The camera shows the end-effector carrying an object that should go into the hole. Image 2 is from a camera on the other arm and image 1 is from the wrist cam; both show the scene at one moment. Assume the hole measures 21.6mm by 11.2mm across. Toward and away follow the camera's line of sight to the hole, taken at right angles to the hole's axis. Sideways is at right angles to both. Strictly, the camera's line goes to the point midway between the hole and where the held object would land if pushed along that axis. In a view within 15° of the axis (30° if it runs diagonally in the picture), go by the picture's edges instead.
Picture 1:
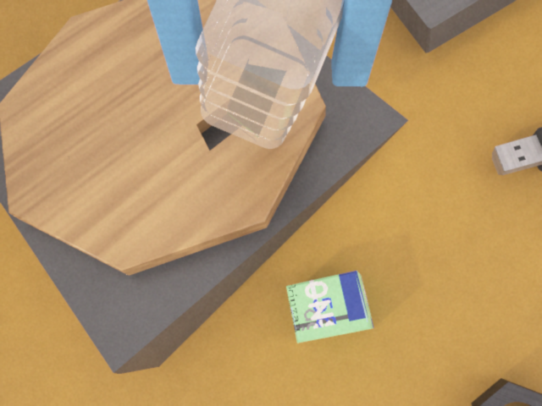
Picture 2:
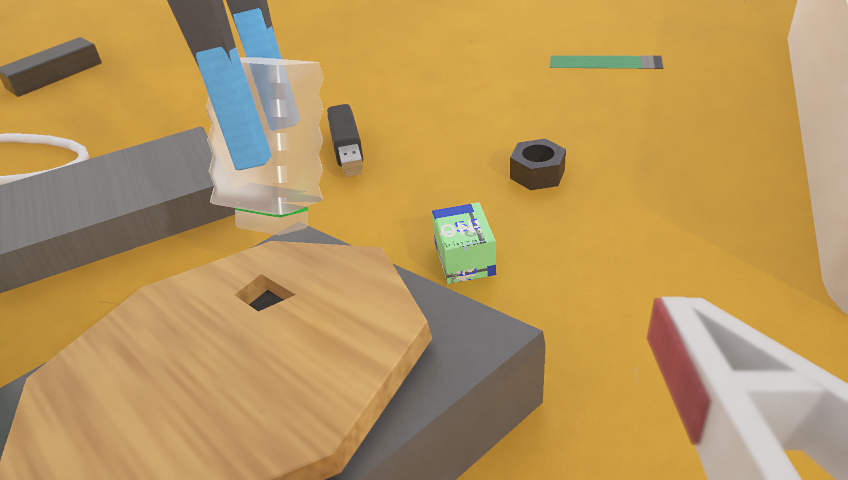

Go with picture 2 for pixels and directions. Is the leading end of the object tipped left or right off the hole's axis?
Left
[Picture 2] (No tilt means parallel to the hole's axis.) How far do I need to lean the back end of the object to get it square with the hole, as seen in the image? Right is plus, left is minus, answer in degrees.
-19°
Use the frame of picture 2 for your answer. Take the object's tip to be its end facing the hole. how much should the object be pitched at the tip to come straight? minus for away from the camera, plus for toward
-6°
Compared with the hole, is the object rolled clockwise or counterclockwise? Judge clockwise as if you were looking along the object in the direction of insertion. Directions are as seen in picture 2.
Counterclockwise
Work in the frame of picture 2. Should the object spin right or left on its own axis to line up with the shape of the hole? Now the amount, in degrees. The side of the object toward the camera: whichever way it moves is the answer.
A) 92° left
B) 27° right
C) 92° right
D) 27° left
D
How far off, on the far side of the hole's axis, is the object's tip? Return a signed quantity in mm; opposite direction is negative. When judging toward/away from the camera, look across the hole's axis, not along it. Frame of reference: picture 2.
9.0
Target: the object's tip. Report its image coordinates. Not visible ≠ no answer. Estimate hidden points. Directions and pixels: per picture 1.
(253, 103)
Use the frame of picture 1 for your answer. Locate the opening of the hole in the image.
(224, 120)
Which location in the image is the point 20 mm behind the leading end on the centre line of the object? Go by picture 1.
(260, 76)
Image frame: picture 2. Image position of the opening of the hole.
(262, 293)
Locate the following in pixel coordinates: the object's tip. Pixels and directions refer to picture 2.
(268, 227)
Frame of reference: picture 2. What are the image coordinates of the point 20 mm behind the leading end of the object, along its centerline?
(266, 161)
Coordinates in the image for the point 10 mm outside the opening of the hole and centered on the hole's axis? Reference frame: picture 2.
(250, 265)
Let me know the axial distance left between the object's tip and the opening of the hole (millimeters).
15.3
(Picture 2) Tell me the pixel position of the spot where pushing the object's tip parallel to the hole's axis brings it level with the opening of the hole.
(284, 269)
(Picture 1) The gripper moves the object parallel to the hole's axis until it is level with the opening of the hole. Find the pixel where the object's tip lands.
(259, 131)
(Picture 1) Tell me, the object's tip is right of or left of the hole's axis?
Right
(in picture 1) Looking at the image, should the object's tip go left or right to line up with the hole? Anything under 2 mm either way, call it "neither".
Left
